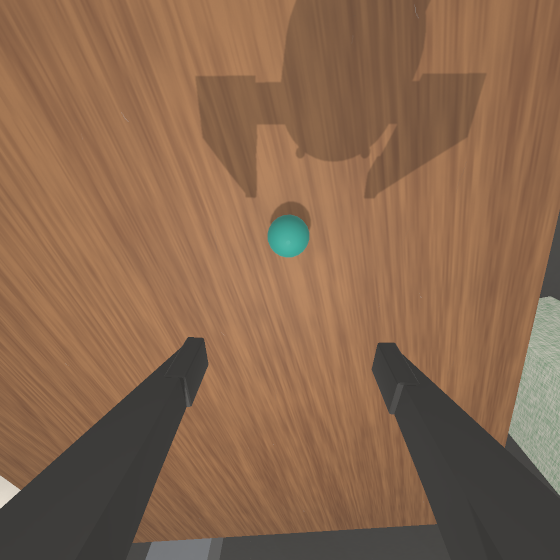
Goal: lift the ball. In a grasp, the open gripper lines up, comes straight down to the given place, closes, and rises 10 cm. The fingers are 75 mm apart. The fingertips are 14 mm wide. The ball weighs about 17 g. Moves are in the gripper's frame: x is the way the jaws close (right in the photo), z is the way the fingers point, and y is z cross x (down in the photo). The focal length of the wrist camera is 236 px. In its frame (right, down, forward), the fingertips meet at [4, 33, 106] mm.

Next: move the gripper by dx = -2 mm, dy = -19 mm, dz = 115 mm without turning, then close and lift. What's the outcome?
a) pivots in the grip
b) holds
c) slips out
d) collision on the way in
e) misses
c

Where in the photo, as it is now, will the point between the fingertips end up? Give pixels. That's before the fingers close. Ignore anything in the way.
[287, 239]

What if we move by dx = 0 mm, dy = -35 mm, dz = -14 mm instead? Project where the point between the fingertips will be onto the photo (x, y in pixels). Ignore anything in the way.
[291, 303]

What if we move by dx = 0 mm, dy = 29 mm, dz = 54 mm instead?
[288, 331]
